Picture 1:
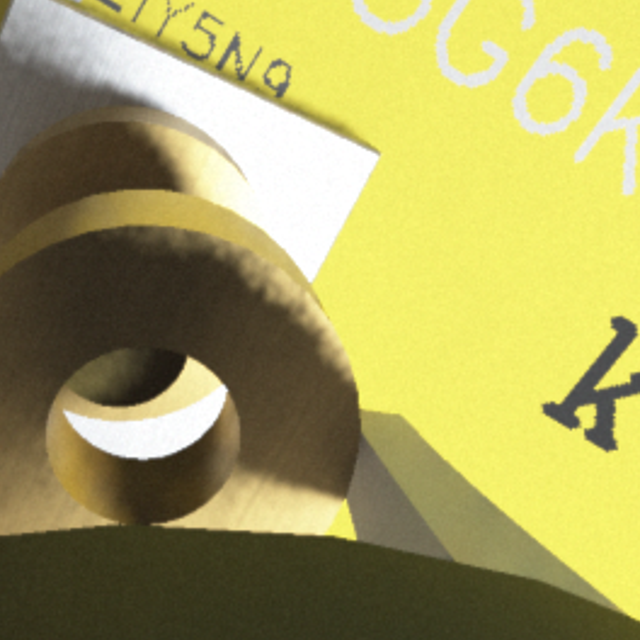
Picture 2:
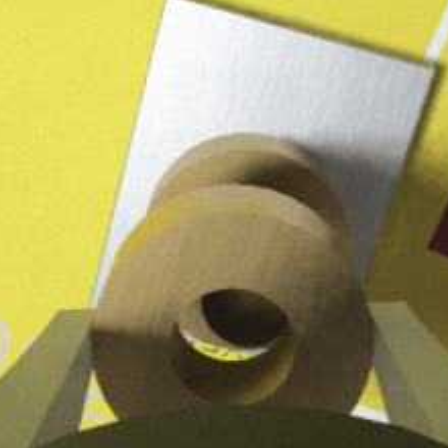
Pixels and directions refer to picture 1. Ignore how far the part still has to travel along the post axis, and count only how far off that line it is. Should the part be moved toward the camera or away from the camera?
toward the camera
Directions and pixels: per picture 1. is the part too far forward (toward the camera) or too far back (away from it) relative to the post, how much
too far back, 2 mm
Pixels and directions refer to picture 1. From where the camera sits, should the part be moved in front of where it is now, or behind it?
in front
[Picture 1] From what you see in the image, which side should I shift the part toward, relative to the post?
The left
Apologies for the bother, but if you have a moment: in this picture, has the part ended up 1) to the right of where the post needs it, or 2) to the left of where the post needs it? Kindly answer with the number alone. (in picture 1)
1
